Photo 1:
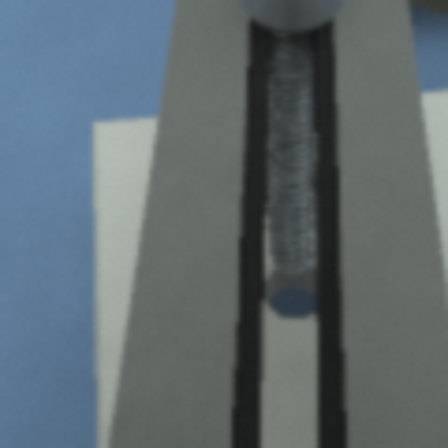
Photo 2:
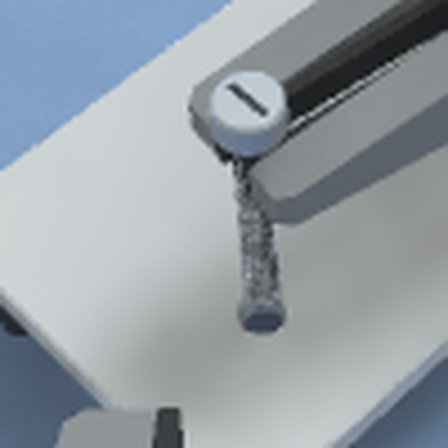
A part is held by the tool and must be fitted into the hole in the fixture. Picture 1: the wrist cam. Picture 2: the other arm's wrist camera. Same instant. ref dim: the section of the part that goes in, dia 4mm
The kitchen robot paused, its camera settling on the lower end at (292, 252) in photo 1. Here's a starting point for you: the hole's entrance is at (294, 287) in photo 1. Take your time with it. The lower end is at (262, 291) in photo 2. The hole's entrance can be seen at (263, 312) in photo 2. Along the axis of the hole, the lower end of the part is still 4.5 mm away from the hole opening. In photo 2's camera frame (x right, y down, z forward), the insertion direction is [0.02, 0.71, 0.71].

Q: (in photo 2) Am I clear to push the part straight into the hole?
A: Yes. It's lined up and straight, so push it straight in.
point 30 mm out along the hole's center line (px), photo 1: (296, 35)
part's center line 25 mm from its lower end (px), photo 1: (292, 39)
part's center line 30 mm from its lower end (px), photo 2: (249, 124)
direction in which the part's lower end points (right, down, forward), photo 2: [0.02, 0.70, 0.71]
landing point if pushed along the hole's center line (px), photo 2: (263, 314)
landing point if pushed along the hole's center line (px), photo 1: (291, 286)

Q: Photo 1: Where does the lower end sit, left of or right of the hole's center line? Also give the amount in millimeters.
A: 0 mm

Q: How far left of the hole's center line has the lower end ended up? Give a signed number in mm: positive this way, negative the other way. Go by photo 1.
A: 0

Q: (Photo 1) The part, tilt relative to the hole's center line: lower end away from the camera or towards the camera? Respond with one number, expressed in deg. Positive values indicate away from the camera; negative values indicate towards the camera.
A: 0

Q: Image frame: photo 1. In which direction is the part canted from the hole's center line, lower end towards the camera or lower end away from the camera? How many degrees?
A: 0 degrees
